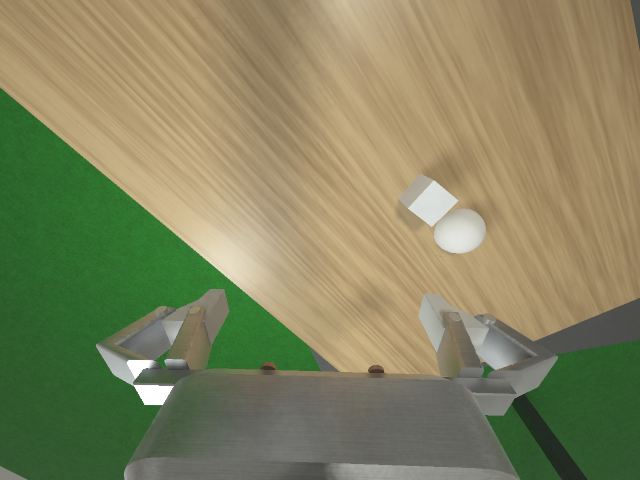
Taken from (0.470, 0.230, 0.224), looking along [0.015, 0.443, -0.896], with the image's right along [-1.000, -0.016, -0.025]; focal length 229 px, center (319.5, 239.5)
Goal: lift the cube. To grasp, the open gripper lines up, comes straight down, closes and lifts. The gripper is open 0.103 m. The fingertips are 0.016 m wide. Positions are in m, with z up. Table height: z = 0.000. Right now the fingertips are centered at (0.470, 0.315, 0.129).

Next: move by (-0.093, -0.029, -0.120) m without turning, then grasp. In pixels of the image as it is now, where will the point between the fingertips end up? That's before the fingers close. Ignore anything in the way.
(424, 194)

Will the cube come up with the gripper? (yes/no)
yes

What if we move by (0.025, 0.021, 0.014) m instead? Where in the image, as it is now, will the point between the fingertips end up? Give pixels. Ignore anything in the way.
(273, 351)

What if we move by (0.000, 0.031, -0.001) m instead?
(322, 342)

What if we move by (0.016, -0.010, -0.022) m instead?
(296, 265)

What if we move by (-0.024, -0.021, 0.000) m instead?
(374, 271)
